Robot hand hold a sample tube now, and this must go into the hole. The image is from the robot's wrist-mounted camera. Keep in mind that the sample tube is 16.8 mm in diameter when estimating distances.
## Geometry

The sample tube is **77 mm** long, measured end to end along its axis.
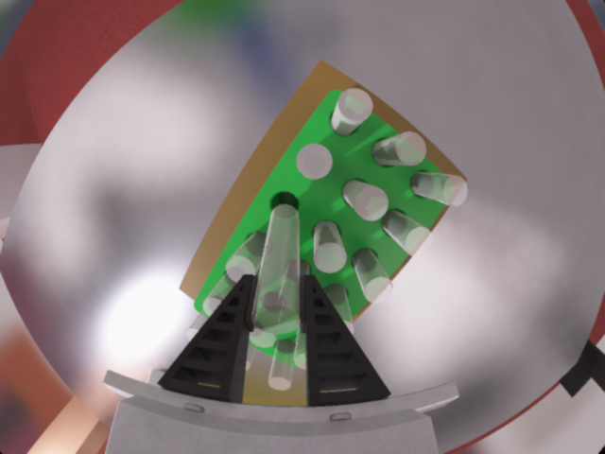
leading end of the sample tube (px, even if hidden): (285, 216)
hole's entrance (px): (284, 205)
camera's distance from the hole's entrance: 15.6 cm
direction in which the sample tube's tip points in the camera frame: [-0.01, -0.49, 0.87]
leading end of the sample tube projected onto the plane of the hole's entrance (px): (287, 211)
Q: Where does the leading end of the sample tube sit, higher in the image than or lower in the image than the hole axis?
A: lower
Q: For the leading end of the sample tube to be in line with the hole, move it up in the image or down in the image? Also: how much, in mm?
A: 4.2 mm up
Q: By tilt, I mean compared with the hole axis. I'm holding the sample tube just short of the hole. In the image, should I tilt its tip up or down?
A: Down
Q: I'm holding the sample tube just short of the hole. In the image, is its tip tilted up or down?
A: Up
